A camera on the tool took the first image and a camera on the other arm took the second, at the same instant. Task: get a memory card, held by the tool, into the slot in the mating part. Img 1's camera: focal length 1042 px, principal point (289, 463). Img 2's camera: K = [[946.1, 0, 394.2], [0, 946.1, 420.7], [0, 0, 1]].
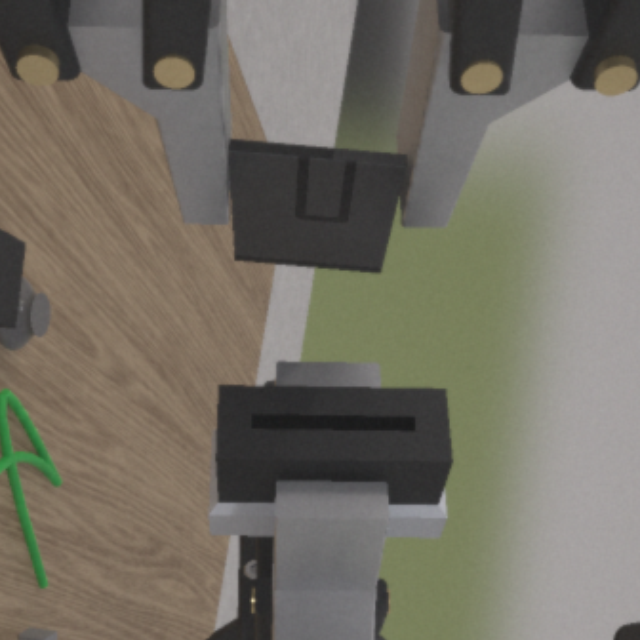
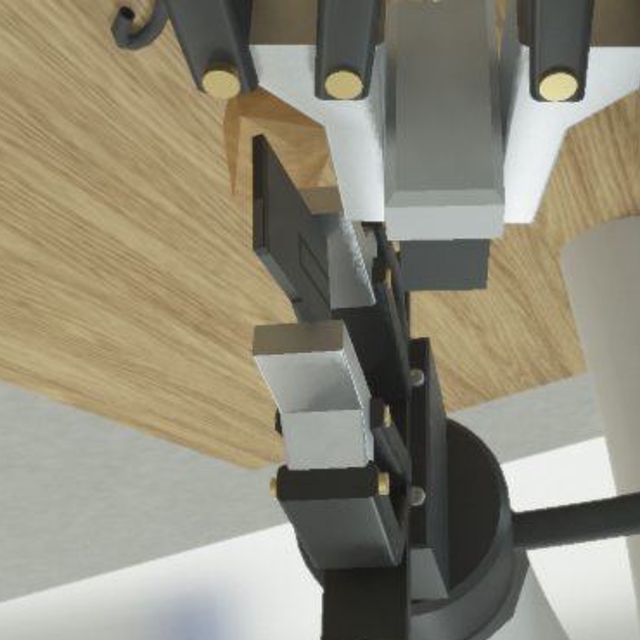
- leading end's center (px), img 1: (308, 261)
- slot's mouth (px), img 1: (333, 422)
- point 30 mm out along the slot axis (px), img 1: (349, 294)
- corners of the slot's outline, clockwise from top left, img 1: (251, 414), (414, 416), (415, 431), (251, 428)
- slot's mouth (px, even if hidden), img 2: (442, 199)
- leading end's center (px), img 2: (257, 189)
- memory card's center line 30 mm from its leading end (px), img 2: (321, 284)
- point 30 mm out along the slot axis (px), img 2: (442, 300)
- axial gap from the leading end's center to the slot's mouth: 0.5 mm
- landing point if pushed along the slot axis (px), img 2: (257, 187)
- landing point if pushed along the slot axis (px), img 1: (308, 263)

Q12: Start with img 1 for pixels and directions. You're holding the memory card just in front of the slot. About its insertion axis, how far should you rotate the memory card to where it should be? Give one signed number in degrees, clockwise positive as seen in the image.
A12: -4.8°

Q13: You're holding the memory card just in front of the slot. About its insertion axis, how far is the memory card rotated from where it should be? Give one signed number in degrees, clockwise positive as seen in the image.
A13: +4.8°

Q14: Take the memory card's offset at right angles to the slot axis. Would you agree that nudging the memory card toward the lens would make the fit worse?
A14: No

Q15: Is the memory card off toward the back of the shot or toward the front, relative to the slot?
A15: Toward the back

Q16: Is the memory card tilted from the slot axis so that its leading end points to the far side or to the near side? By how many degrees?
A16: far side, 13.9 degrees

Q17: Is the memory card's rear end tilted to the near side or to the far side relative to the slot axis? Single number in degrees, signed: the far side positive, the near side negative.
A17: -13.9

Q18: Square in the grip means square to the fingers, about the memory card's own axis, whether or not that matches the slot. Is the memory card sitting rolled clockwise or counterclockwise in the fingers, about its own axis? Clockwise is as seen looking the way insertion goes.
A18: clockwise

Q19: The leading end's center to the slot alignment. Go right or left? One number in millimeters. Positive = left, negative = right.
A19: -6.3

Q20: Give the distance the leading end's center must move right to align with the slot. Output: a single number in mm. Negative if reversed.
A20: 6.3
